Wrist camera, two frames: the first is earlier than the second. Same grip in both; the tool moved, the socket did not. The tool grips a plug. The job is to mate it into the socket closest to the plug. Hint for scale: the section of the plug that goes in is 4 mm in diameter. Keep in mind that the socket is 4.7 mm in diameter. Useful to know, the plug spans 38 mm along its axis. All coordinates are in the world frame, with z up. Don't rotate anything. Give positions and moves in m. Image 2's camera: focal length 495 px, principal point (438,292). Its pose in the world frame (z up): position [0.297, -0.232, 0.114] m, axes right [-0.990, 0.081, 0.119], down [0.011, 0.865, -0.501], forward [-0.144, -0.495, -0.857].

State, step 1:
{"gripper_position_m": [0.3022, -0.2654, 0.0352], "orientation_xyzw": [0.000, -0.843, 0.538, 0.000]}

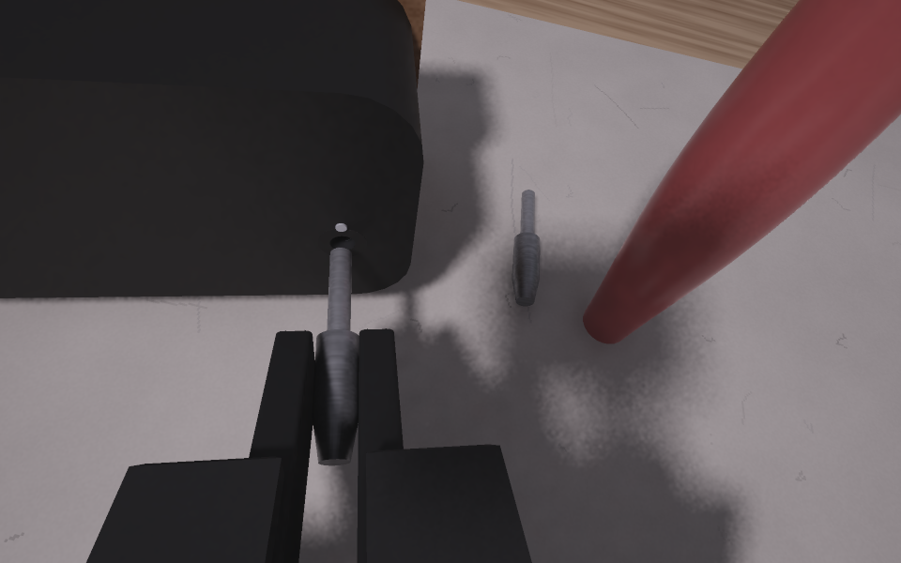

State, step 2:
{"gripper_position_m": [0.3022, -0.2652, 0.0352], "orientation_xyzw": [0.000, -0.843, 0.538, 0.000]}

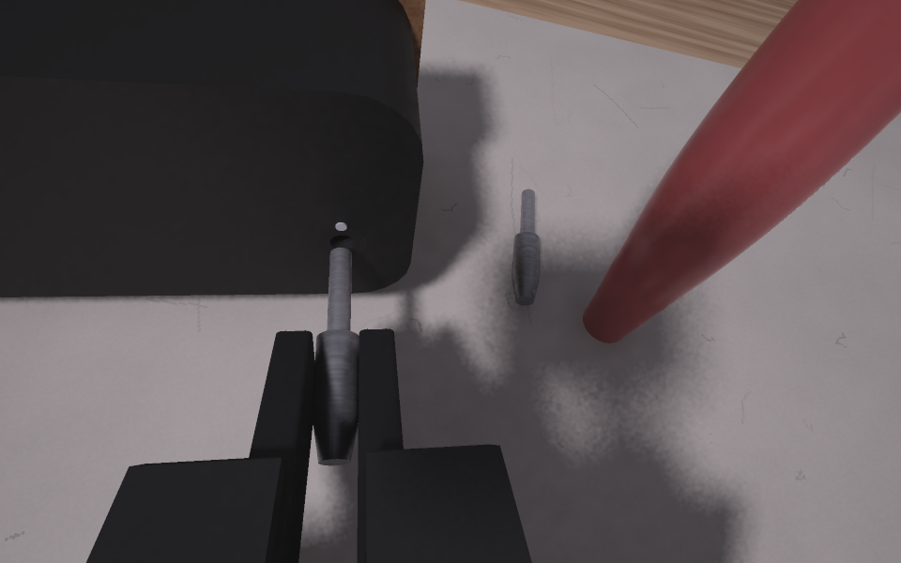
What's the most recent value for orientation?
[0.000, -0.843, 0.538, 0.000]

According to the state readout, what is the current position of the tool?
[0.3022, -0.2652, 0.0352]

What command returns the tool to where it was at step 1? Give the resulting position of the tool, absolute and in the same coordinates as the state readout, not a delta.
[0.3022, -0.2654, 0.0352]
